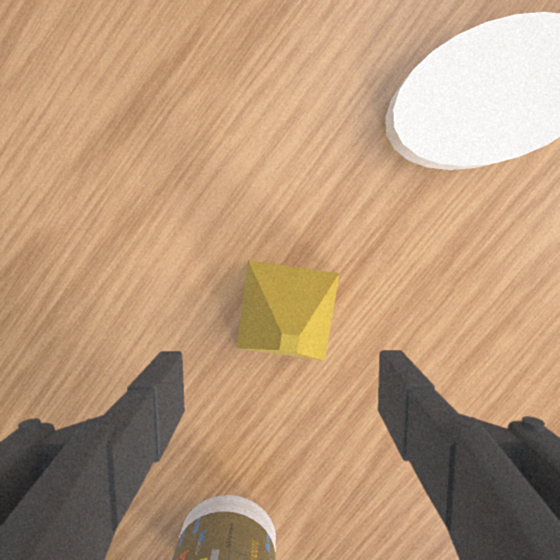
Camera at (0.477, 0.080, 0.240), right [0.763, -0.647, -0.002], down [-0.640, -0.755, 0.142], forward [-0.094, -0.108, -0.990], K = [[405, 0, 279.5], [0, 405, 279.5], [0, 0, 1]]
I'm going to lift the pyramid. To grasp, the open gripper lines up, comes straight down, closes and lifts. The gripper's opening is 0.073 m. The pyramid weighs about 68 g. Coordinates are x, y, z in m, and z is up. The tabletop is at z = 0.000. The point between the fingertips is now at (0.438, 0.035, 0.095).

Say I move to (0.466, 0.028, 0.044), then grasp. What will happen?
It's held firmly, and lifts cleanly.

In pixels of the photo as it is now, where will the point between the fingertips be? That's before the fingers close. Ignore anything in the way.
(330, 316)

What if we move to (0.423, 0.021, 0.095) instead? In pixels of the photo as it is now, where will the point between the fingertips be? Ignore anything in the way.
(272, 432)

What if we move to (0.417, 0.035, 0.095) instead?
(238, 415)

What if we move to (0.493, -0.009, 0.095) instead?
(468, 376)

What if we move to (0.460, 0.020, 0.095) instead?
(351, 375)
